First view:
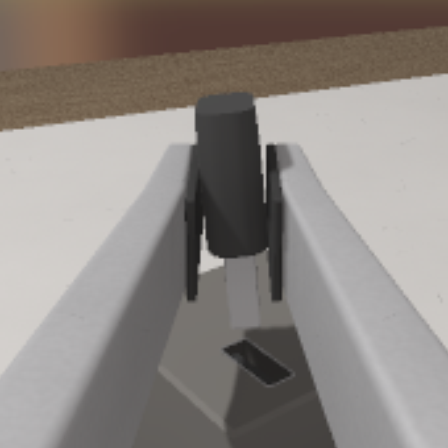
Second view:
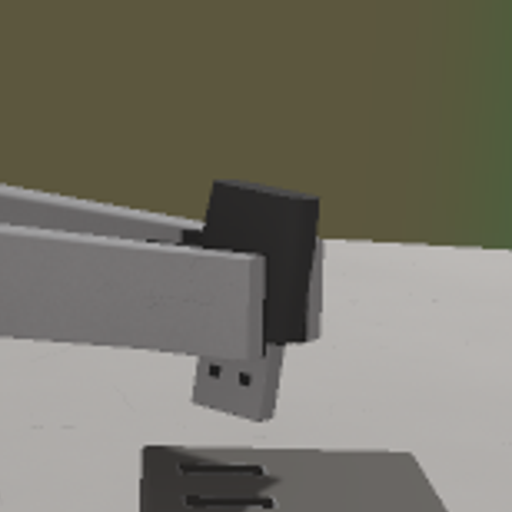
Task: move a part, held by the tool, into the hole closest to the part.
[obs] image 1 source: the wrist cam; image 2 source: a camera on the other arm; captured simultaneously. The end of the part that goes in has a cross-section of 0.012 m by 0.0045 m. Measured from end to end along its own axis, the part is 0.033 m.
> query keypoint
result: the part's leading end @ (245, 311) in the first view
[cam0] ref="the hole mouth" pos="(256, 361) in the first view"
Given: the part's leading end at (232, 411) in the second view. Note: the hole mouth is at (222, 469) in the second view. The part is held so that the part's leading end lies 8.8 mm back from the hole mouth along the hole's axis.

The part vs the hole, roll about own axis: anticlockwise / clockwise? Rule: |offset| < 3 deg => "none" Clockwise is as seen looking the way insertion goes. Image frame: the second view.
Clockwise
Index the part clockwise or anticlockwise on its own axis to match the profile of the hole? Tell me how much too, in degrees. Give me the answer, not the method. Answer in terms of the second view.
Anticlockwise, 36 deg
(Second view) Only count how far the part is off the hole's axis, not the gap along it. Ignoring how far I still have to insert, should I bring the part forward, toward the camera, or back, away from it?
I should bring it forward.
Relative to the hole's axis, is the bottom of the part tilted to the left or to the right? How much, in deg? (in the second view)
Left, 6 deg
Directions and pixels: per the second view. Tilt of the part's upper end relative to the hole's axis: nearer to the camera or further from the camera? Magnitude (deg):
Further, 2 deg
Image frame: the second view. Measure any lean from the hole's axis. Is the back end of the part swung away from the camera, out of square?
Yes
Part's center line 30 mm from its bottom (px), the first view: (227, 123)
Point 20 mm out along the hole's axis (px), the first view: (255, 245)
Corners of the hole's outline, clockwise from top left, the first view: (221, 349), (245, 339), (293, 374), (268, 386)
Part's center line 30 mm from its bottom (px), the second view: (263, 211)
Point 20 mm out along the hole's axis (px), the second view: (227, 338)
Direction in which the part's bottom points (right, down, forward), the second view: [-0.14, 0.97, 0.22]
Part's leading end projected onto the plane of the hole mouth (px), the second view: (229, 467)
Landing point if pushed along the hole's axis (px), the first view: (246, 360)
